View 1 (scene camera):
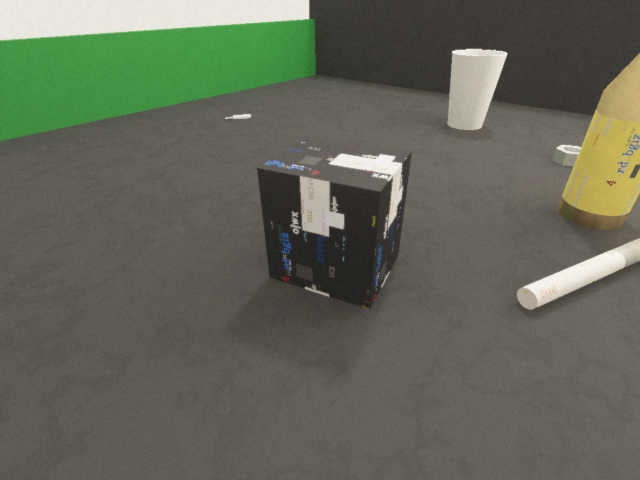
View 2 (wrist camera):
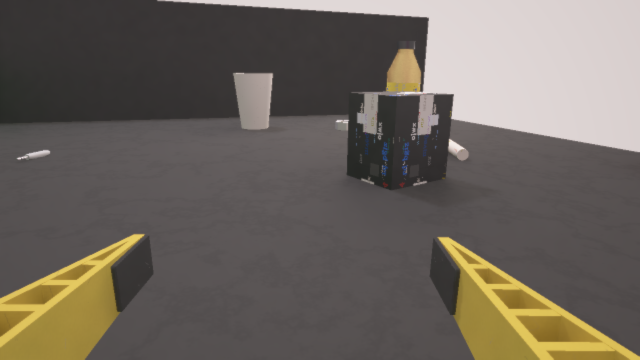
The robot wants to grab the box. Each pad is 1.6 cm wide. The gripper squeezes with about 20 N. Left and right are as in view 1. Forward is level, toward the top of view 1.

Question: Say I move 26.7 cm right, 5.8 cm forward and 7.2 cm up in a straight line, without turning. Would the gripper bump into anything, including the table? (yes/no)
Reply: no
